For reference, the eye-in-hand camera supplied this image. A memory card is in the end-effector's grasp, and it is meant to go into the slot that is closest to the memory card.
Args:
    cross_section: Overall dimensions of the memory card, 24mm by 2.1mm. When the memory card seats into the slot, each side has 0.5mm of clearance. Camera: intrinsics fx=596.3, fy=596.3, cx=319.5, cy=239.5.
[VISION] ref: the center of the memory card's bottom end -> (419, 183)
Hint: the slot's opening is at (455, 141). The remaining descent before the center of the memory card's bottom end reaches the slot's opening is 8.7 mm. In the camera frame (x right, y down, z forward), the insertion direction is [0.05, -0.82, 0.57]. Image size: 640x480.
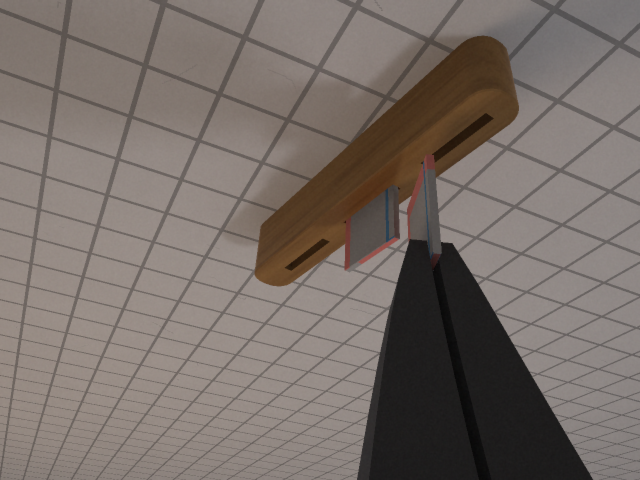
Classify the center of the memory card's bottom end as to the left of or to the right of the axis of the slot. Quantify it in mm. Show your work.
Leading end at (419, 183), slot at (455, 141)
Gap along the axis ≈ 8.7 mm
Pushed straight in, it lands at (418, 160)
Its miss has a component of 38.6 px to the left
Scale that way ≈ 3.57 px/mm
Offset = 38.6 / 3.57 = 10.8 mm
Answer: 10.8 mm left

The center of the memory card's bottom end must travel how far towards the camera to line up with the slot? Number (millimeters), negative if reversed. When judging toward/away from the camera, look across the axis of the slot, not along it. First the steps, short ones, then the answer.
Leading end at (419, 183), slot at (455, 141)
Gap along the axis ≈ 8.7 mm
Pushed straight in, it lands at (418, 160)
Its miss has a component of 14.2 px further from the camera
Scale that way ≈ 2.41 px/mm
Offset = 14.2 / 2.41 = 5.9 mm
Answer: 5.9

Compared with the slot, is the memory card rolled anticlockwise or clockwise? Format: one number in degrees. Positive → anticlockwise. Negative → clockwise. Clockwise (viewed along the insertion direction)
30

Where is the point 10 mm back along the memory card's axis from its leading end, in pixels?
(421, 210)

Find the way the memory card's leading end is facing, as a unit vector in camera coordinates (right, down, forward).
[0.05, -0.82, 0.57]

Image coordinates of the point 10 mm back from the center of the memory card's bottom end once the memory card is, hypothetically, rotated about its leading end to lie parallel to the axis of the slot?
(421, 210)

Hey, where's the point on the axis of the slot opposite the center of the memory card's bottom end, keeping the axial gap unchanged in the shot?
(458, 164)

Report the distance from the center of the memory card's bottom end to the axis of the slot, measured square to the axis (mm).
12.3
